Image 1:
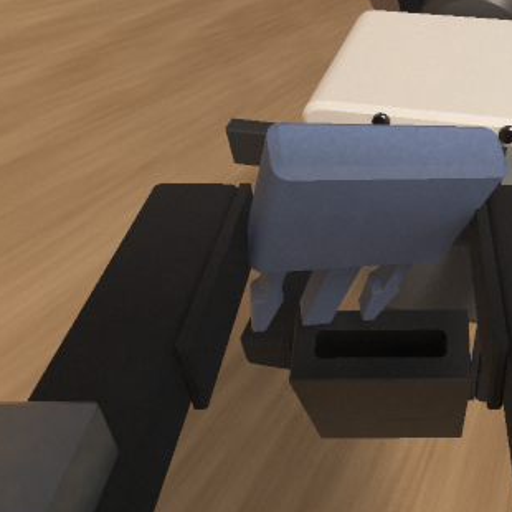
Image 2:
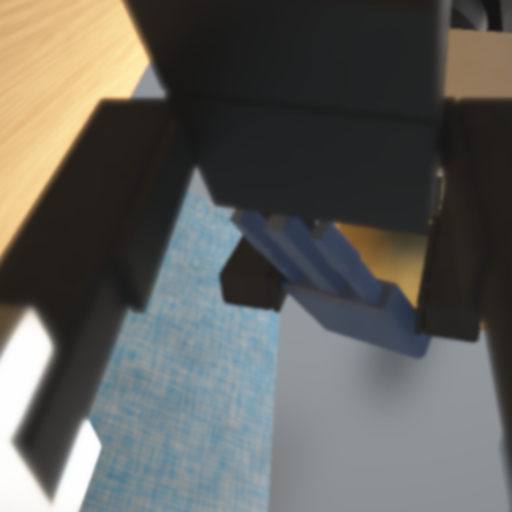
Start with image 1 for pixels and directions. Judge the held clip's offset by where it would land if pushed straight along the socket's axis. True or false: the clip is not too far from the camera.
False
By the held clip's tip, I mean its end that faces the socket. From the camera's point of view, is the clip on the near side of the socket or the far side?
The far side.
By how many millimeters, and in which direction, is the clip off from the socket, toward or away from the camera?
3.4 mm away from the camera
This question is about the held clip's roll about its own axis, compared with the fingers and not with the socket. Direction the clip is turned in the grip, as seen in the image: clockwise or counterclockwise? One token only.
counterclockwise
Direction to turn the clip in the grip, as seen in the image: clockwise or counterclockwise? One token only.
clockwise
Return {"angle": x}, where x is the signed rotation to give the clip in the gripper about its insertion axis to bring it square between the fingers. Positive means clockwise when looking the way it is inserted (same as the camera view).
{"angle": 13}
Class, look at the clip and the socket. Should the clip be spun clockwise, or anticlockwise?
clockwise
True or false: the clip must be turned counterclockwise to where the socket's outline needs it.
False
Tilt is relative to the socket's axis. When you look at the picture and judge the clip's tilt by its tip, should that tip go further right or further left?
The tip should go further right.
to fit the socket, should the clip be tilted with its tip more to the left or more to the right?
right
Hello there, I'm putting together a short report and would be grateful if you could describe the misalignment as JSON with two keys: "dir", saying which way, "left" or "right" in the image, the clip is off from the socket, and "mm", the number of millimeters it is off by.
{"dir": "left", "mm": 9.7}
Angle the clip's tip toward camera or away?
toward
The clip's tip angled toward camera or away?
away
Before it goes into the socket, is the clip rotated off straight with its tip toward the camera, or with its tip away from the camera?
It's rotated with its tip away from the camera.
